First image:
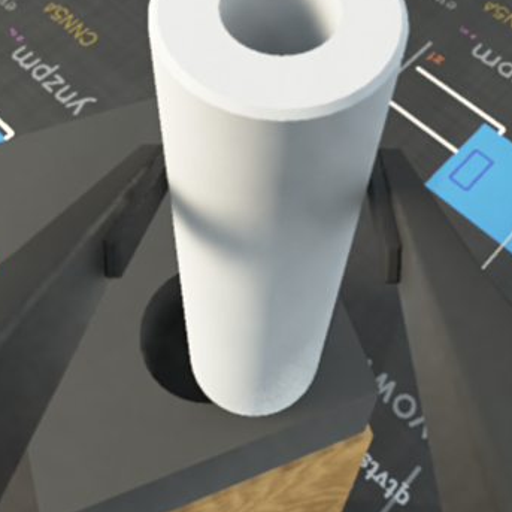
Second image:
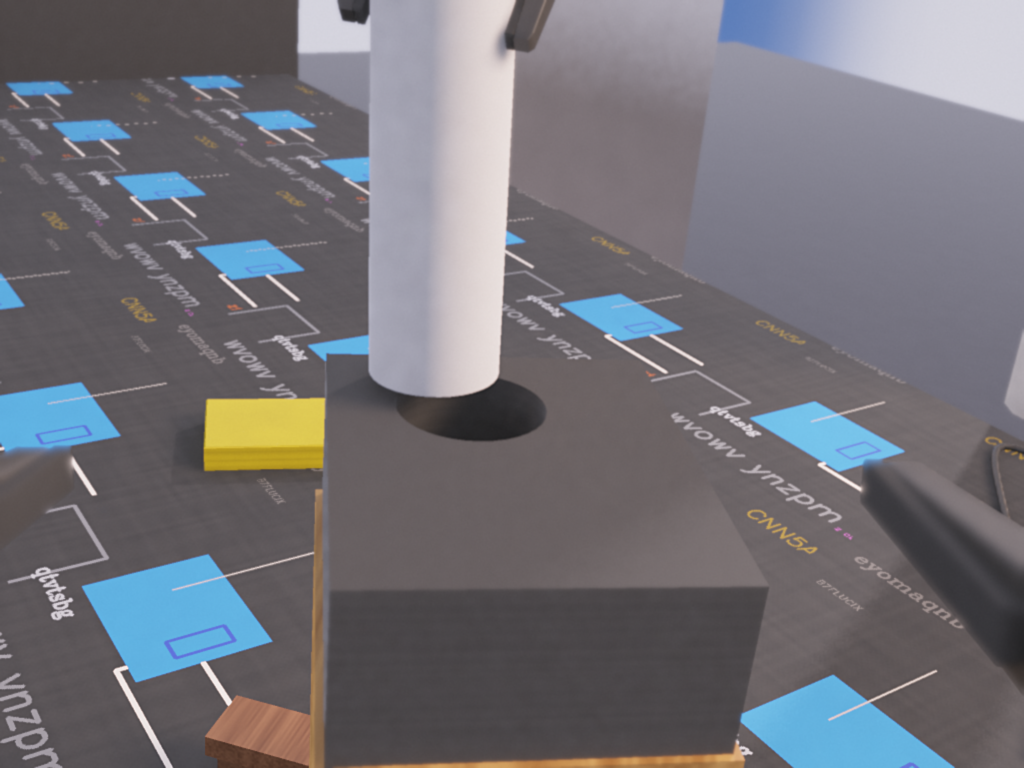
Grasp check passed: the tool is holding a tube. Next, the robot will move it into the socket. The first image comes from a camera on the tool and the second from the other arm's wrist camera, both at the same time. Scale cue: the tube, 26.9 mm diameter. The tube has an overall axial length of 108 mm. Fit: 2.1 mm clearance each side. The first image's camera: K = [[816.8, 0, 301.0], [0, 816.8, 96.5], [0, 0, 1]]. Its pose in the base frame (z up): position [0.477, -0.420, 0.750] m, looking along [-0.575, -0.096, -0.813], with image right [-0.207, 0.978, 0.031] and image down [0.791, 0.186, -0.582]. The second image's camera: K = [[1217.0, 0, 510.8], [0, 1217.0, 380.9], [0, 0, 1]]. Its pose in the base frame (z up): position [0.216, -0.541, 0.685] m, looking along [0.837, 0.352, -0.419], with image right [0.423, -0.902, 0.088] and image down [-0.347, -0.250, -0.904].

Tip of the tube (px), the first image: [255, 349]
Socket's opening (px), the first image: [211, 330]
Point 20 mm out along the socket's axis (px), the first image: [205, 294]
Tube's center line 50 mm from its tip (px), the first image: [262, 247]
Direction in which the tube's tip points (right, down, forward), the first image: [-0.07, 0.58, 0.81]
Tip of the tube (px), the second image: [433, 369]
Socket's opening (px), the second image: [471, 405]
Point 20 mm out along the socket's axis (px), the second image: [478, 314]
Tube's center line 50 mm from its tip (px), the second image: [440, 130]
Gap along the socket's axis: 4.0 mm
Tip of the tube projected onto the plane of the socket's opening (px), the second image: [432, 386]
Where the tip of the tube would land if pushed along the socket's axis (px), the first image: [255, 355]
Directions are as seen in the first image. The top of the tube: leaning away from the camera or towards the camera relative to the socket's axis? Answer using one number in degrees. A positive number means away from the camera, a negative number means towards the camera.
-1
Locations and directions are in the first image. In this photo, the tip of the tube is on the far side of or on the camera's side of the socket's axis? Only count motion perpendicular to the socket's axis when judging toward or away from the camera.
Camera's side
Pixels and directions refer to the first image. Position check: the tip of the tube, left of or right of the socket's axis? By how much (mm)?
Right, 8.9 mm
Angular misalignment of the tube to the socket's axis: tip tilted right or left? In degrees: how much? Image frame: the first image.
Left, 2 degrees
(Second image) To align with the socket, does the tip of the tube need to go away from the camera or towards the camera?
Towards
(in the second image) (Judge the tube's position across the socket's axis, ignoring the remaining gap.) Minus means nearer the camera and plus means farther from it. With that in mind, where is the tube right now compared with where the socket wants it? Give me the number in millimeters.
+7.7 mm
